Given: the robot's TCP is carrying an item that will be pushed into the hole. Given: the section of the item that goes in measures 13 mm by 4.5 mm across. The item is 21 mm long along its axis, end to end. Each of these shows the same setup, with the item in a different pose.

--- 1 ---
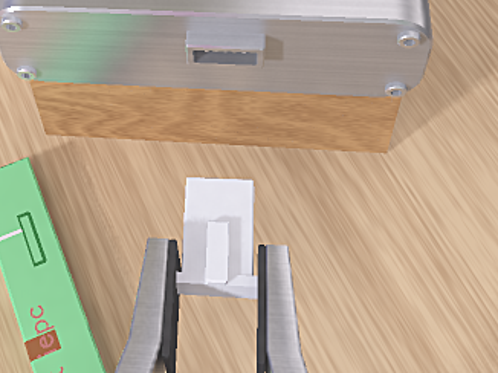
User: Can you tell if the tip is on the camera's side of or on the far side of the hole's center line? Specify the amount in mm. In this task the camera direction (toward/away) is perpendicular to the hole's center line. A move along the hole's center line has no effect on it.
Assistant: camera's side, 1.6 mm
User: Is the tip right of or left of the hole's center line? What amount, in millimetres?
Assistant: left, 0.1 mm
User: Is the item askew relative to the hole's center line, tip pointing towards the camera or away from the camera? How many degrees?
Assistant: away, 5°
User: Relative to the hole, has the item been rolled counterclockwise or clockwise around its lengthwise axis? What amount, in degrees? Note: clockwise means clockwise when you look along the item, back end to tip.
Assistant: counterclockwise, 1°
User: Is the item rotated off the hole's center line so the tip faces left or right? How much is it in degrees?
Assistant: 0°

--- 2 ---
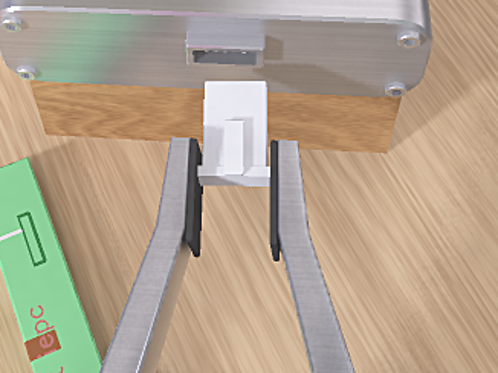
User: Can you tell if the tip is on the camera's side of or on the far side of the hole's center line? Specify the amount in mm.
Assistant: far side, 3.4 mm
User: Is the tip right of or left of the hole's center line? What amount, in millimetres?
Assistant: right, 2.5 mm
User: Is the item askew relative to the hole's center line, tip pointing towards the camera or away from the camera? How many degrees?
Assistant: towards, 2°
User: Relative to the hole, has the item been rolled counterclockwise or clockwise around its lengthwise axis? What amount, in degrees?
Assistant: counterclockwise, 5°
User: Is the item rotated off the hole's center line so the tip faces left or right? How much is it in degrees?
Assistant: left, 1°

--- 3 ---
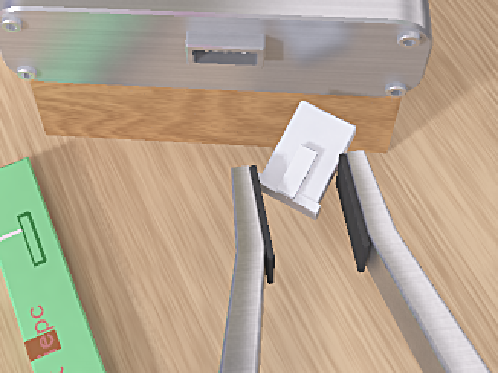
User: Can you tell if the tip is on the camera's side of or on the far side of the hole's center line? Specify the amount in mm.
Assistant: far side, 16.9 mm
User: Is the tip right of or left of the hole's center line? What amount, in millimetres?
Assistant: right, 22.2 mm
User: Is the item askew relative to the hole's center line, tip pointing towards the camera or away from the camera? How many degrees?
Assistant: towards, 6°
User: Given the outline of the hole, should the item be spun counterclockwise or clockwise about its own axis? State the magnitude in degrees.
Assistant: clockwise, 1°
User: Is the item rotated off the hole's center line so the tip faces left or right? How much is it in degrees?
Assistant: right, 27°

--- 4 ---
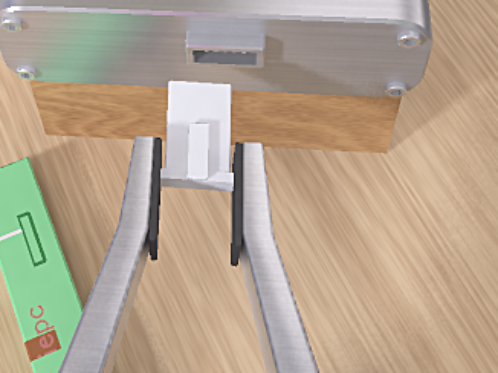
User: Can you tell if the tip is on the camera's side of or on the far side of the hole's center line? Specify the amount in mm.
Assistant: far side, 0.7 mm
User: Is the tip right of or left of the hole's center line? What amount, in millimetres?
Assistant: left, 5.1 mm
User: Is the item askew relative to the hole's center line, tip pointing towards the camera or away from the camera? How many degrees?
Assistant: towards, 4°
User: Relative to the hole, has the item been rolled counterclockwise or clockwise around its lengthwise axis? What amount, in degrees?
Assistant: clockwise, 4°
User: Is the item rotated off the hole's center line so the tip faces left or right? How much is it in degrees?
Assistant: left, 1°

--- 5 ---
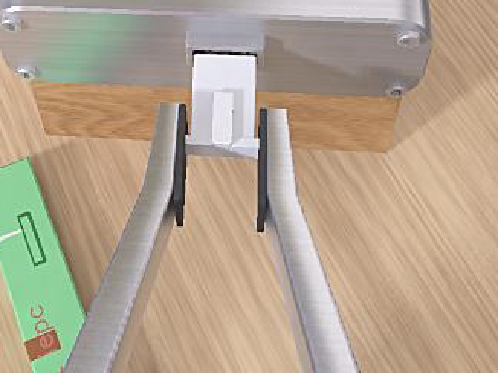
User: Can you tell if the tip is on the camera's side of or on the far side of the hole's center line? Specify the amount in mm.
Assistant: 0.0 mm
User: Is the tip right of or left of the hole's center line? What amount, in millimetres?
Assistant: 0.0 mm
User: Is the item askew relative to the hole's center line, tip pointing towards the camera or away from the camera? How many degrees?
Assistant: 0°
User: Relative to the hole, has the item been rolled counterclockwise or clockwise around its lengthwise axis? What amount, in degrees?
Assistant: 0°
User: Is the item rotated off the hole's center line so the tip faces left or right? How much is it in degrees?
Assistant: 0°
